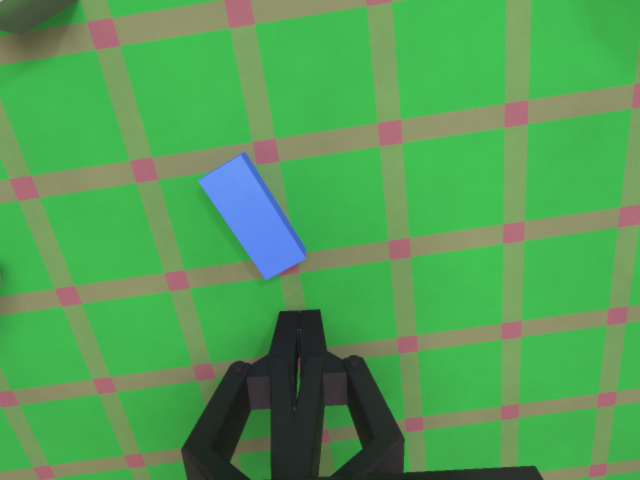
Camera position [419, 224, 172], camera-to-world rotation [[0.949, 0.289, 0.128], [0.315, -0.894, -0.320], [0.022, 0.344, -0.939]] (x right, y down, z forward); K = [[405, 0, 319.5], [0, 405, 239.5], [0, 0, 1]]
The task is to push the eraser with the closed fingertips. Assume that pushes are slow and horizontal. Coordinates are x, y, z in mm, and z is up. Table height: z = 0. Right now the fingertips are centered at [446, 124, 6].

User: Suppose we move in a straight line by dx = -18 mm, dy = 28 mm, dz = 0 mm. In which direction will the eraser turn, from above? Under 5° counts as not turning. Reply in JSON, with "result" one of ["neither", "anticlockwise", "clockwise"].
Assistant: {"result": "neither"}
